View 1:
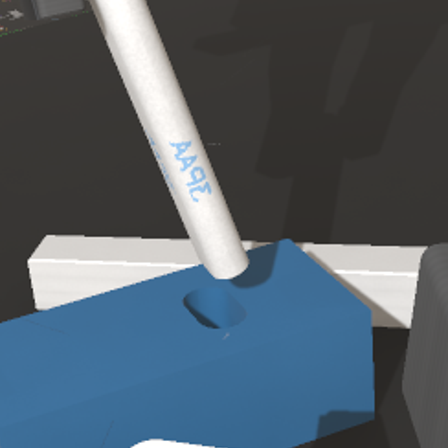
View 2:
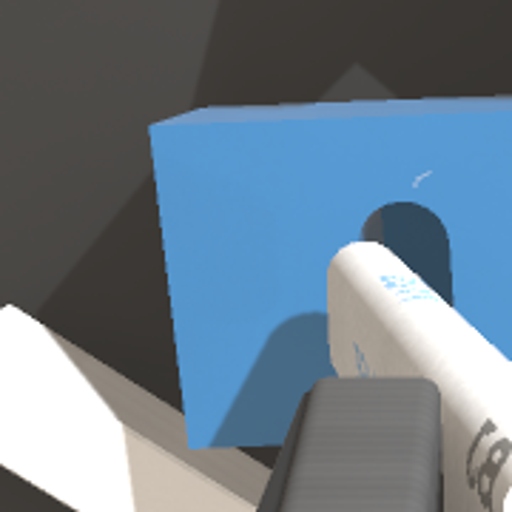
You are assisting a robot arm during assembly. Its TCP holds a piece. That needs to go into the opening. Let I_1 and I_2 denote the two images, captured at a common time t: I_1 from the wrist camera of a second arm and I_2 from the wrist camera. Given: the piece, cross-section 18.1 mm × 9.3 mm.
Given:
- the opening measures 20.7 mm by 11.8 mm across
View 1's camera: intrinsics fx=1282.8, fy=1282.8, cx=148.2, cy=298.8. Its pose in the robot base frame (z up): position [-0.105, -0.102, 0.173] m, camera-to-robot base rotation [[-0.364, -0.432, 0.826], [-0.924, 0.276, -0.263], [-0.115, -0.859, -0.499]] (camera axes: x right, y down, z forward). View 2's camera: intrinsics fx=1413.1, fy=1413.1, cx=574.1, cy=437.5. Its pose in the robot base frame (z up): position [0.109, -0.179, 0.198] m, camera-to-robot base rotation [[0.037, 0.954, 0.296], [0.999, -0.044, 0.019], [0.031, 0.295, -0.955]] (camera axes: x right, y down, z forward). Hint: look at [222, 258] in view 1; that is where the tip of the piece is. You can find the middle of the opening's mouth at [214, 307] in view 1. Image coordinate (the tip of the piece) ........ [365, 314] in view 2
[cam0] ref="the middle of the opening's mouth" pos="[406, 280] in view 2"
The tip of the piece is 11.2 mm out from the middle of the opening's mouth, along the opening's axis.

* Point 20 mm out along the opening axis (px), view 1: [206, 233]
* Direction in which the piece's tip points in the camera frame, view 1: [0.35, 0.76, 0.55]
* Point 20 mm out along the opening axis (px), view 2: [392, 313]
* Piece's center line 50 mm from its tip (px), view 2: [449, 422]
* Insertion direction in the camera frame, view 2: [-0.03, -0.30, 0.95]
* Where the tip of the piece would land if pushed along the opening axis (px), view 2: [375, 296]
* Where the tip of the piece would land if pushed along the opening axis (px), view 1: [226, 299]
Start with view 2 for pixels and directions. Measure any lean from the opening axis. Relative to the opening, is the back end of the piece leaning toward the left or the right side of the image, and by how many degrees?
Toward the right side, 15 degrees
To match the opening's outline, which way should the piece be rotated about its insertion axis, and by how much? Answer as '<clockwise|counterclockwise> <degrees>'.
counterclockwise 3
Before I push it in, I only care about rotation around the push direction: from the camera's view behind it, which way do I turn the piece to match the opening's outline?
Counterclockwise
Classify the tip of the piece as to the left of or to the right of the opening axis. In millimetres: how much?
Left, 4 mm
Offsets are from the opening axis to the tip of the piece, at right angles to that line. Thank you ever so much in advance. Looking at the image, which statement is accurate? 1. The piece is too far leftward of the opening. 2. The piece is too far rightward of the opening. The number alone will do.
1
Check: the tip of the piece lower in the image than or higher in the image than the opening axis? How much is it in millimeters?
Lower, 2 mm
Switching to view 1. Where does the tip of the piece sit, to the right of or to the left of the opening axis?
Right
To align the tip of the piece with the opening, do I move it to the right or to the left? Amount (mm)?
Left, 3 mm
